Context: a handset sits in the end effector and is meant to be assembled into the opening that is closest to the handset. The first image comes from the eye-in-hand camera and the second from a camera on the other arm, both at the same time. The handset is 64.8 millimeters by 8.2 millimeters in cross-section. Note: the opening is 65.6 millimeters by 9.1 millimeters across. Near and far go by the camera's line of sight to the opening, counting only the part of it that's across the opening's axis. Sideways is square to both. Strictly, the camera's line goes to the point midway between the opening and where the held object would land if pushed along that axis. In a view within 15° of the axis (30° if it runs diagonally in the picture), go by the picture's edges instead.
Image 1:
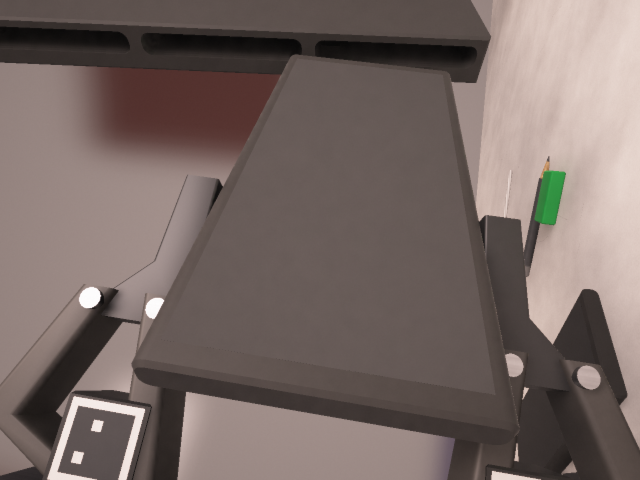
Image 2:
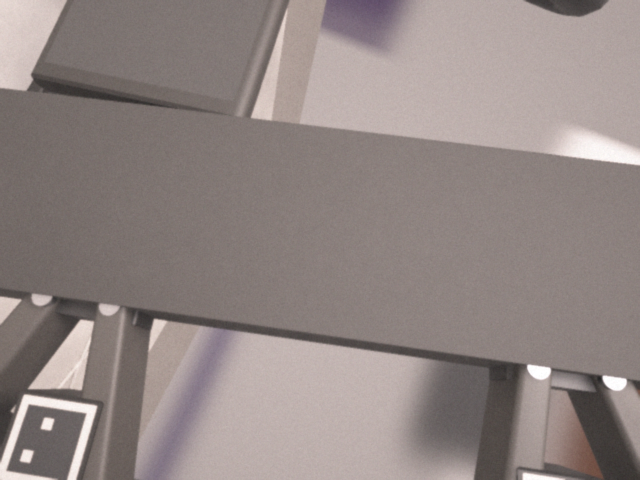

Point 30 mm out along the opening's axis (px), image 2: (116,27)
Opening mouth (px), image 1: (395,54)
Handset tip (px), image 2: (136,105)
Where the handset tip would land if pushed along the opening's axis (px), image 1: (367,63)

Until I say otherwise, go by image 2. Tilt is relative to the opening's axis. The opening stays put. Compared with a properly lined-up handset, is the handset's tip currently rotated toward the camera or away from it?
The tip is rotated 7° away from the camera.

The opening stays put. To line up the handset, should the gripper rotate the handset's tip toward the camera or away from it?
Rotate the tip 7° toward the camera.
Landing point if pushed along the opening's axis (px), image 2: (129,127)
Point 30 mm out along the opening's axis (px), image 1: (402,92)
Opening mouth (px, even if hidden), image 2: (84,113)
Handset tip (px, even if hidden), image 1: (368,72)
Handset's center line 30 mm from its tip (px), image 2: (171,19)

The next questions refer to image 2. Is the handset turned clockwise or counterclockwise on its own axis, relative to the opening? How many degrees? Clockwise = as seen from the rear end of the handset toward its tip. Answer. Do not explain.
Clockwise, 1°

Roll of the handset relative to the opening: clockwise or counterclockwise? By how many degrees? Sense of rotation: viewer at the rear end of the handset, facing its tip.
Clockwise, 1°
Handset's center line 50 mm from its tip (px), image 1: (358,134)

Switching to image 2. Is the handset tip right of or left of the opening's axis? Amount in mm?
Right, 11.3 mm

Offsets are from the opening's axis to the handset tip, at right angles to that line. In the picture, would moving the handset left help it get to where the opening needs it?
Yes

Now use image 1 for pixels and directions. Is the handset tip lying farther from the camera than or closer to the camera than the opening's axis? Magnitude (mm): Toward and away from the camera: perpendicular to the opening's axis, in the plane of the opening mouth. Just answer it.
Farther, 1.2 mm

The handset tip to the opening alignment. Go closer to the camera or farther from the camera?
Closer

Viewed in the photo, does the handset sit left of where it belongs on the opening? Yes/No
Yes

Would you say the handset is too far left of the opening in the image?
Yes
